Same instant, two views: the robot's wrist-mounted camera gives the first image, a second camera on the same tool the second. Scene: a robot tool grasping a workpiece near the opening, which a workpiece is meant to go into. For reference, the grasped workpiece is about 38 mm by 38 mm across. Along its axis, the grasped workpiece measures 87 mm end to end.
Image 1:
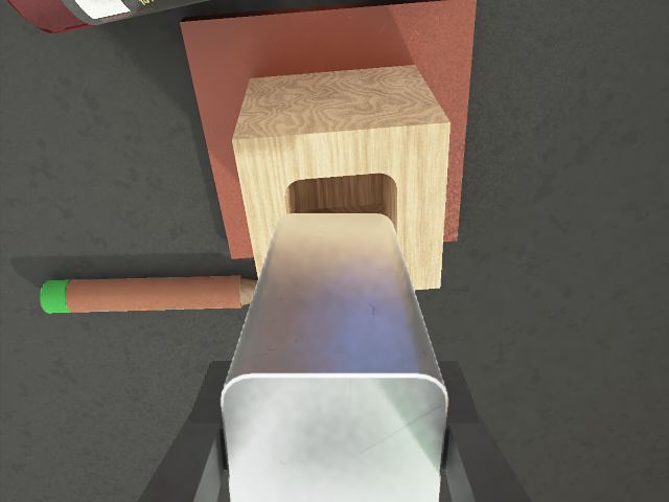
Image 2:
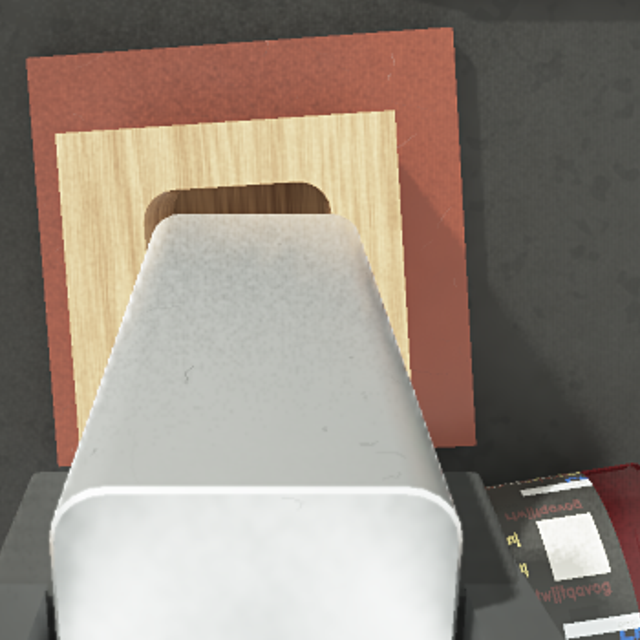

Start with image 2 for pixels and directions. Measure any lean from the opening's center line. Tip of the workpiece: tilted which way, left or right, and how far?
3° to the left

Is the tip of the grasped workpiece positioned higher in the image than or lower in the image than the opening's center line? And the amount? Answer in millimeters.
lower, 1.8 mm

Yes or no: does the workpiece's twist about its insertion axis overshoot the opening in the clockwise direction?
Yes

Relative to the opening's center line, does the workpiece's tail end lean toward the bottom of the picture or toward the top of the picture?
down

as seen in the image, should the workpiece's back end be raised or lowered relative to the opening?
it should be raised.
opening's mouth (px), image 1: (342, 225)
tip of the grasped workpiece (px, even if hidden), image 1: (334, 268)
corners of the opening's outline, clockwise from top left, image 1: (282, 180), (397, 171), (397, 264), (294, 272)
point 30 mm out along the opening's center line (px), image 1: (348, 273)
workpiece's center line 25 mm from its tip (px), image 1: (334, 303)
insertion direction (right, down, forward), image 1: [-0.05, -0.57, 0.82]
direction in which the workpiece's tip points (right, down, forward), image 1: [0.00, -0.37, 0.93]
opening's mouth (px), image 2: (241, 279)
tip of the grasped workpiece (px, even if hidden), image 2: (256, 310)
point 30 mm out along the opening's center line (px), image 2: (231, 301)
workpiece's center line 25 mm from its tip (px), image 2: (256, 371)
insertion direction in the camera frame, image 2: [0.05, -0.05, 1.00]
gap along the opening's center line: 29.5 mm
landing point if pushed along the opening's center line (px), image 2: (262, 287)
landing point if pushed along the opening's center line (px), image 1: (330, 221)

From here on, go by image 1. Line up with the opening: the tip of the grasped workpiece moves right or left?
right

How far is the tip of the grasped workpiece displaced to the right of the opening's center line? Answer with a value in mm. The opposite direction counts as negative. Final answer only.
-4.4
